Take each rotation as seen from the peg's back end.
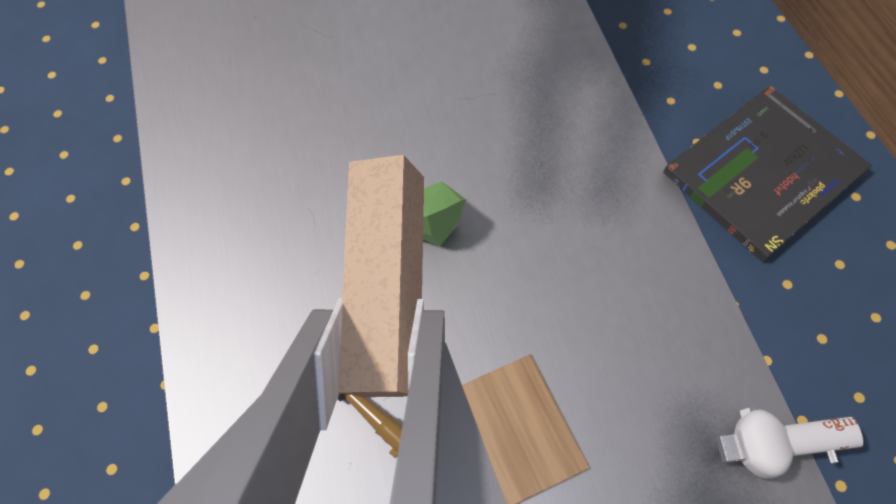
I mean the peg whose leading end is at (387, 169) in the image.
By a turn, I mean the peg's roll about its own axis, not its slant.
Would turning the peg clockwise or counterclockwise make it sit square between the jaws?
clockwise
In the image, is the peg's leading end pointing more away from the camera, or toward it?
away
